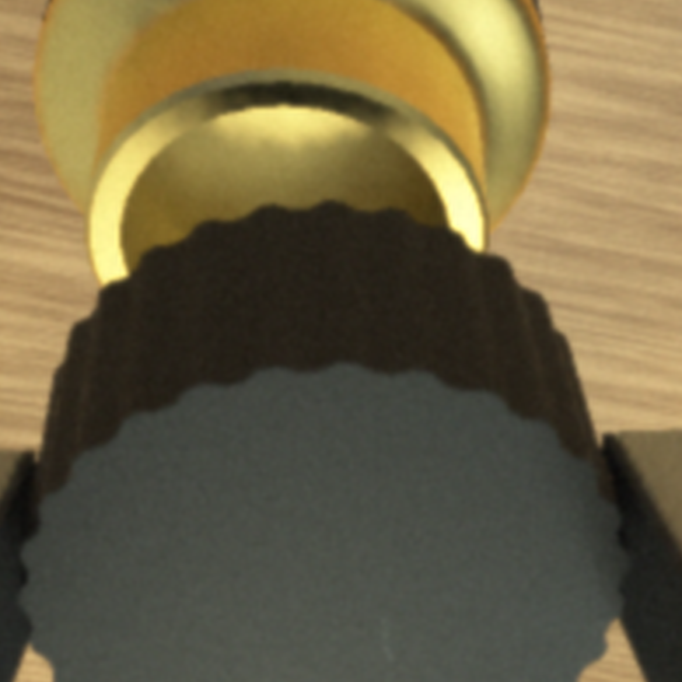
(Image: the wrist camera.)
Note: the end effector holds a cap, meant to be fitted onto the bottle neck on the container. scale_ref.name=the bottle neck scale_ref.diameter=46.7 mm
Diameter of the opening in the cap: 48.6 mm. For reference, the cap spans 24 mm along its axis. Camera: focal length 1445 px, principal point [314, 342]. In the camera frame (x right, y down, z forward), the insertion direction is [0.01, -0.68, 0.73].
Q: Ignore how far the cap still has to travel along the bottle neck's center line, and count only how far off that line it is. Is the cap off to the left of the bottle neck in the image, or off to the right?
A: It's off to the right.

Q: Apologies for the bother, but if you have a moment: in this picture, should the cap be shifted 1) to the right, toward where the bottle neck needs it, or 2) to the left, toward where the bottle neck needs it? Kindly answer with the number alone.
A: 2

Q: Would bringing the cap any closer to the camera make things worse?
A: No

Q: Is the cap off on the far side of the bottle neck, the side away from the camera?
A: Yes

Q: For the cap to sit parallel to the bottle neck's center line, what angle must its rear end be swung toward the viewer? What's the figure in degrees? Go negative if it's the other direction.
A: -6

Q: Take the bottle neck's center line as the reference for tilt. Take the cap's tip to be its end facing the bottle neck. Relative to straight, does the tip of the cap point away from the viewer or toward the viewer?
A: away
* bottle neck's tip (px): [286, 248]
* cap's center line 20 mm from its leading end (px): [323, 568]
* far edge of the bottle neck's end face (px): [283, 386]
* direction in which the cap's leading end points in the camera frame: [-0.04, -0.60, 0.80]
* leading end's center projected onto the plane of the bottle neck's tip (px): [318, 257]
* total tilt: 7°
